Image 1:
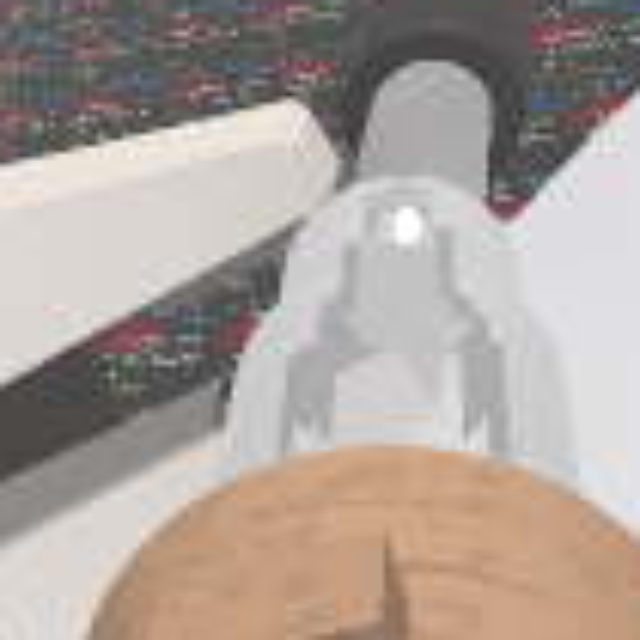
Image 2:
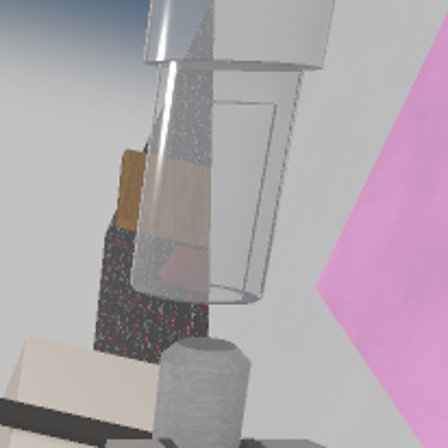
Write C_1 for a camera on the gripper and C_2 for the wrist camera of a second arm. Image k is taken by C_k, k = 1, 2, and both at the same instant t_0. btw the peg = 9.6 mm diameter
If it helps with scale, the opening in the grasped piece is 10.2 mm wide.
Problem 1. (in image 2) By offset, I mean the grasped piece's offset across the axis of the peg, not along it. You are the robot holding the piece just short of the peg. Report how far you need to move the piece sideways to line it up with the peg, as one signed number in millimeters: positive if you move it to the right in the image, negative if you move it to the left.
+2 mm

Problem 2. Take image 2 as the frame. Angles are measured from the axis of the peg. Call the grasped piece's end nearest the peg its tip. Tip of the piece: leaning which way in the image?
Left

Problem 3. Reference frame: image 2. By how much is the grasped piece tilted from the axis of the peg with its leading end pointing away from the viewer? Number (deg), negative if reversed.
-2
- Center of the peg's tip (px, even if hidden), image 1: x=401, y=288
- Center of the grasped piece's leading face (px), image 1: x=399, y=282
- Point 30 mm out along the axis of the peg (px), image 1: x=377, y=430
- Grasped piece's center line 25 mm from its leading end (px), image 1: x=395, y=414
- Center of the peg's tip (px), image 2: x=207, y=344
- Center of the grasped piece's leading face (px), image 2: x=194, y=291
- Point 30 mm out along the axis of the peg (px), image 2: x=242, y=54
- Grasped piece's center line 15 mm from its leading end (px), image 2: x=217, y=150
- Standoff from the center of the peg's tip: 6 mm
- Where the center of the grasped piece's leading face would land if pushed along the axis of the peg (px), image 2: x=189, y=341
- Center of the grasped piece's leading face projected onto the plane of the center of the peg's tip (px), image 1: x=402, y=259

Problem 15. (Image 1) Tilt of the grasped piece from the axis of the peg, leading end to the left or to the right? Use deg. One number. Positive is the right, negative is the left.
-2

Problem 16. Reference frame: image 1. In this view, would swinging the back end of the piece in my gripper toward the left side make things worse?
No

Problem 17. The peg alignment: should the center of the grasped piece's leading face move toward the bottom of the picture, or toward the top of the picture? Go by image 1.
Down

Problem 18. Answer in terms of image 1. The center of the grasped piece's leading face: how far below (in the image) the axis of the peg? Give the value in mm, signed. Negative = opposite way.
-2
